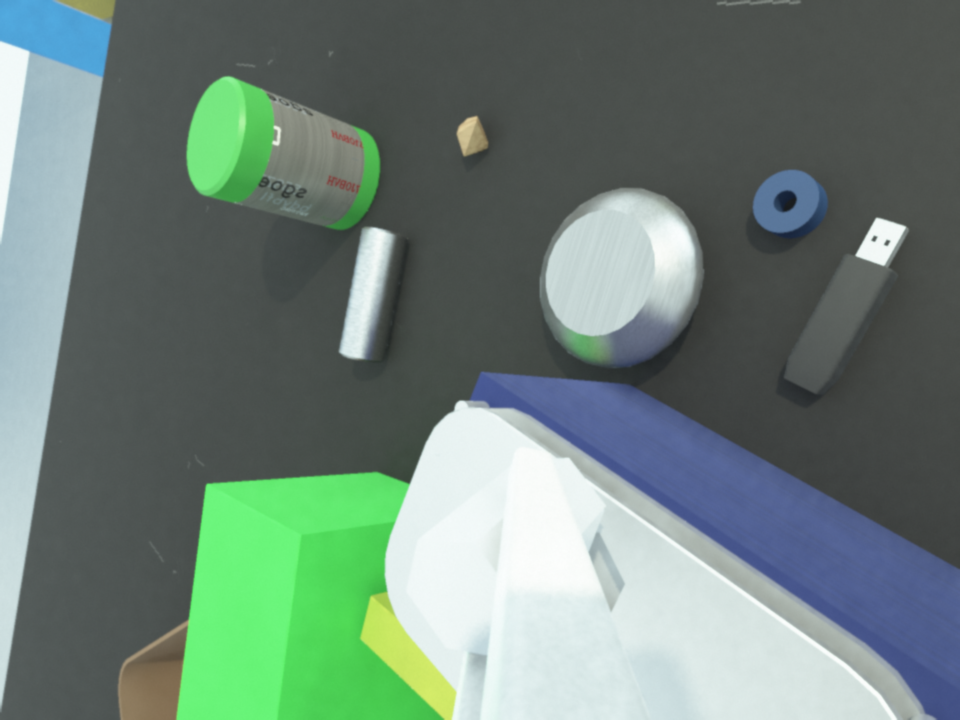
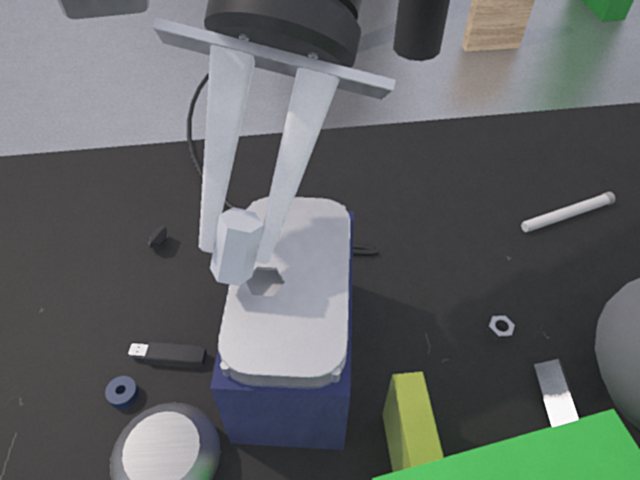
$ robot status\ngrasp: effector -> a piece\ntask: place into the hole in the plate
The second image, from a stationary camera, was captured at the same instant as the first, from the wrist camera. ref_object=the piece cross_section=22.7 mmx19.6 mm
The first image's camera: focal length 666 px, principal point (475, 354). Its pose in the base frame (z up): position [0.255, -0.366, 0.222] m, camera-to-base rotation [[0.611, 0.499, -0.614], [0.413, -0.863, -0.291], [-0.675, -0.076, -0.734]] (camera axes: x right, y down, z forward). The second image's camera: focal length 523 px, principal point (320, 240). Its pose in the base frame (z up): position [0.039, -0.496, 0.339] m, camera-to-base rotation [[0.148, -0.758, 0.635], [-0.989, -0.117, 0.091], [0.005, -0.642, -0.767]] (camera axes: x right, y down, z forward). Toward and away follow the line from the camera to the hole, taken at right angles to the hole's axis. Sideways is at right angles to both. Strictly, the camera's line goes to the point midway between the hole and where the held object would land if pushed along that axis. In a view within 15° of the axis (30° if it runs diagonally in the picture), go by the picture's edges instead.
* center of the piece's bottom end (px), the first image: (553, 504)
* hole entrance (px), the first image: (578, 576)
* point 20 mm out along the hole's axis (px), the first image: (521, 594)
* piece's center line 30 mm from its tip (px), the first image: (475, 582)
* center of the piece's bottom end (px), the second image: (231, 272)
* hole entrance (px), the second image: (264, 281)
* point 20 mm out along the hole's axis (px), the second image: (262, 259)
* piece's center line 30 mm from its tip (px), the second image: (240, 227)
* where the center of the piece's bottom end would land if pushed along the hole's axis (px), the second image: (234, 287)
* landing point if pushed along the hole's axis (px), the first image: (590, 498)
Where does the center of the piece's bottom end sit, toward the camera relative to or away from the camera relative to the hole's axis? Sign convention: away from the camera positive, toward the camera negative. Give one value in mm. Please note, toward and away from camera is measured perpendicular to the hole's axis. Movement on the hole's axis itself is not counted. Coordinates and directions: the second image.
-0.3
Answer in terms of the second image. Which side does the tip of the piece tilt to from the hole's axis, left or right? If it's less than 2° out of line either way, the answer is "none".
left
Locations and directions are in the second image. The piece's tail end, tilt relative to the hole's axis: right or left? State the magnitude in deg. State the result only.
right, 17°
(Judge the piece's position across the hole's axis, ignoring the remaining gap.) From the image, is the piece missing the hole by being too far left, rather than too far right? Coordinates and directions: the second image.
Yes
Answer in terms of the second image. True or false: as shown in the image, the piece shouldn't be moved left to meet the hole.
True
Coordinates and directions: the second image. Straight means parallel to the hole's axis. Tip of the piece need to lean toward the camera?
No
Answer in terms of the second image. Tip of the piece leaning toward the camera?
Yes
